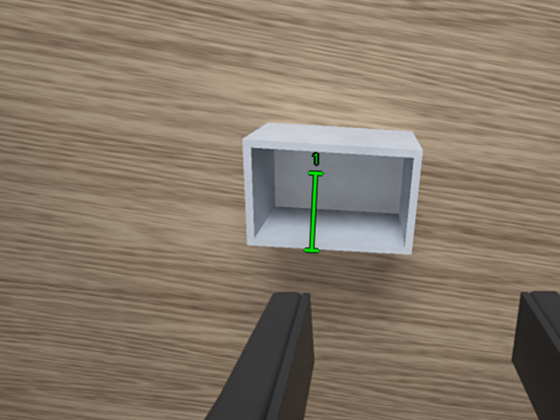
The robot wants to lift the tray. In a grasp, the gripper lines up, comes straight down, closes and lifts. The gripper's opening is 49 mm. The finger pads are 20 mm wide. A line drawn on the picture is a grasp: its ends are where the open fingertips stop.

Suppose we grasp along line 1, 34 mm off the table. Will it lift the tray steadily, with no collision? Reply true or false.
true
